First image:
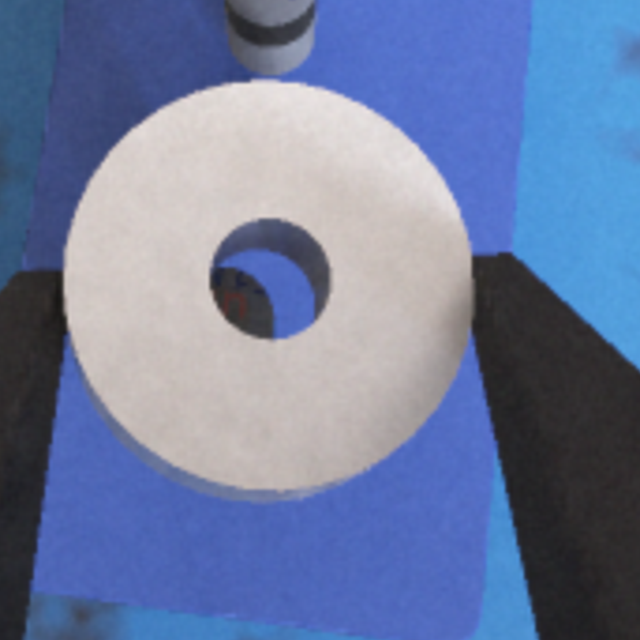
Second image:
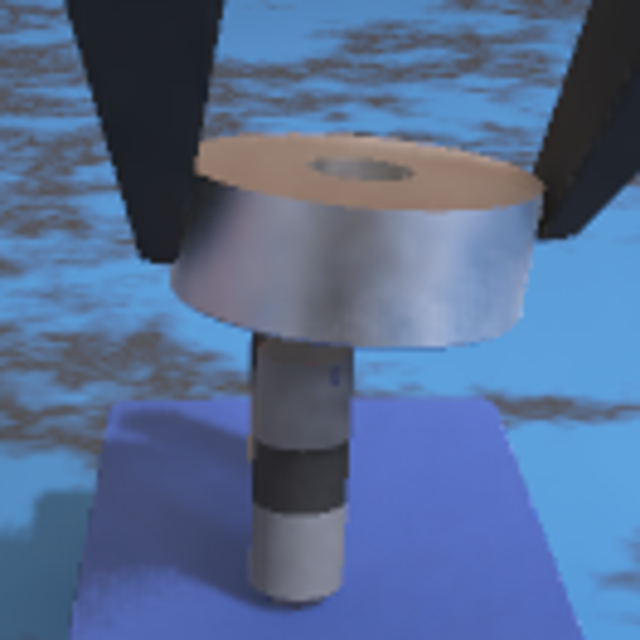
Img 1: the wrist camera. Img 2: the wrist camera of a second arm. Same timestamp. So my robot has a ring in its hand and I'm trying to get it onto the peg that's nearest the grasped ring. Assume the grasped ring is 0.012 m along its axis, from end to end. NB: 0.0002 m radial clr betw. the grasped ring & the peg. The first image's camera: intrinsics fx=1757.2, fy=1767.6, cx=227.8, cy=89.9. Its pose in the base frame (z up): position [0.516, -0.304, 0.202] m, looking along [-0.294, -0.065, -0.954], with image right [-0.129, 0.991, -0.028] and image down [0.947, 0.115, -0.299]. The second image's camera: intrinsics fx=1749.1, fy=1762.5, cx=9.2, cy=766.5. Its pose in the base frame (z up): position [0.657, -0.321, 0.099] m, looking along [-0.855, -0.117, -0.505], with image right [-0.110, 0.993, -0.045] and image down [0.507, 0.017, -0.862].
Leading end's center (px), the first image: [258, 306]
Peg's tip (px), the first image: [220, 314]
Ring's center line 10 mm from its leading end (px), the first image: [268, 283]
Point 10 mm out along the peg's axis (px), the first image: [216, 292]
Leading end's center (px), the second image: [342, 298]
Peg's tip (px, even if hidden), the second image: [306, 328]
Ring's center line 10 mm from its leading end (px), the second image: [357, 190]
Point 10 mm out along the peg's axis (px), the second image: [310, 222]
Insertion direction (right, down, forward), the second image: [0.04, 0.86, 0.51]
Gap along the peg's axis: 3 mm
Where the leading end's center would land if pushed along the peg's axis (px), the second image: [340, 326]
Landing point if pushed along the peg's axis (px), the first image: [258, 311]
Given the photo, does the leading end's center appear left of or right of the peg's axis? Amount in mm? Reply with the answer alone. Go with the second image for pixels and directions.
3 mm right
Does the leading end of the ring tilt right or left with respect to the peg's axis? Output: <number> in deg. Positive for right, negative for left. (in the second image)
-5
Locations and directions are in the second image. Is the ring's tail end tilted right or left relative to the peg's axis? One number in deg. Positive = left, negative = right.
-5
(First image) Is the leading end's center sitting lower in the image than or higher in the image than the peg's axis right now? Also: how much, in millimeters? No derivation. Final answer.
0 mm
